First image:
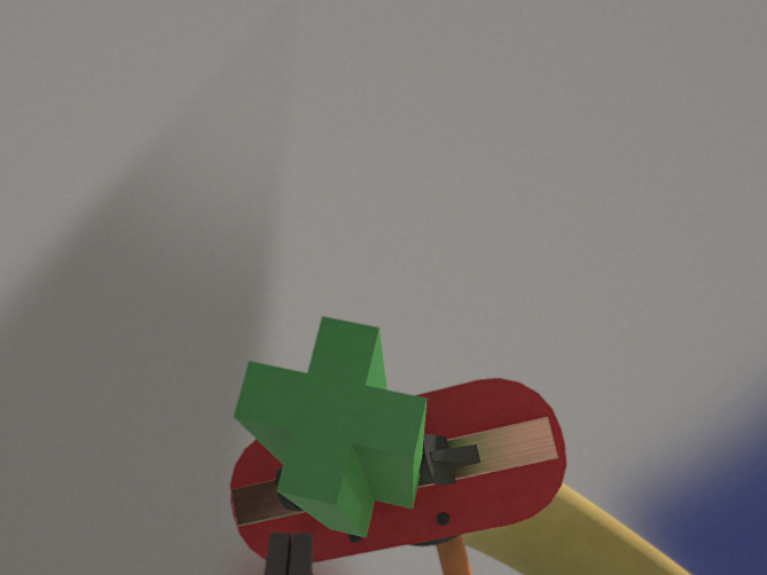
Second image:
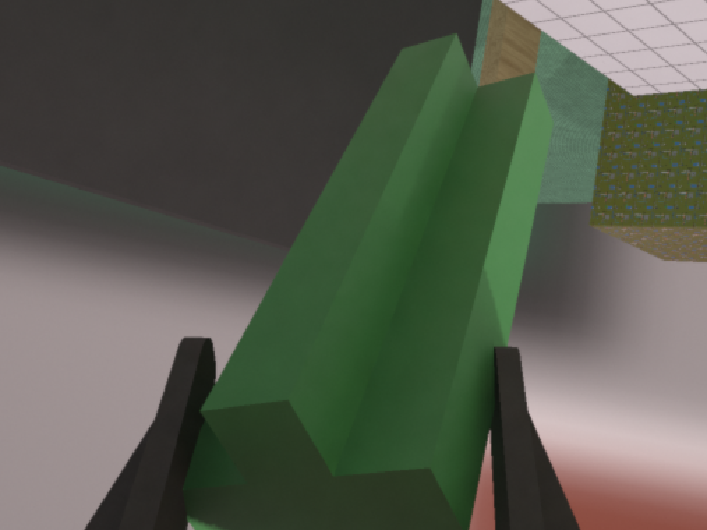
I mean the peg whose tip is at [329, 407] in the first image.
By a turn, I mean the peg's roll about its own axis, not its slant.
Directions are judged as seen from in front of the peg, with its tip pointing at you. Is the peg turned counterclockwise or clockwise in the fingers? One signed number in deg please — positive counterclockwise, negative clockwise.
-24

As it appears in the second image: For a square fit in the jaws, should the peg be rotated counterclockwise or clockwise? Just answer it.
Clockwise

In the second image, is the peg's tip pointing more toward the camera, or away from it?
Away
